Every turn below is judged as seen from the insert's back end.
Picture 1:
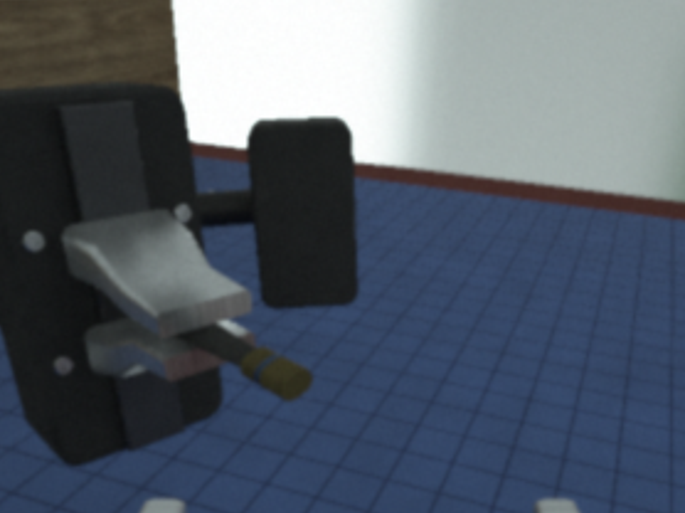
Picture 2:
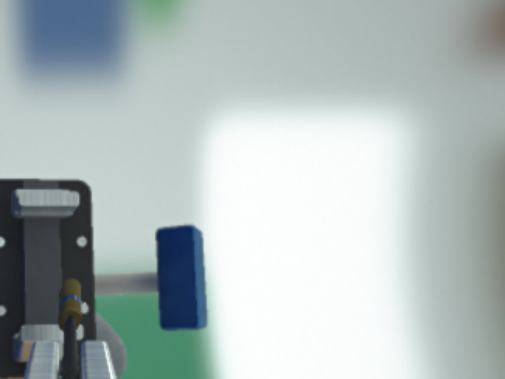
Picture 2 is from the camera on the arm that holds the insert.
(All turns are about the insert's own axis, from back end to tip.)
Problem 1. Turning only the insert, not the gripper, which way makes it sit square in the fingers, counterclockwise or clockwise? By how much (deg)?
Counterclockwise, 19°

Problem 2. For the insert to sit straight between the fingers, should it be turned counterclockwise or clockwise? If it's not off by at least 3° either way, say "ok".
Counterclockwise
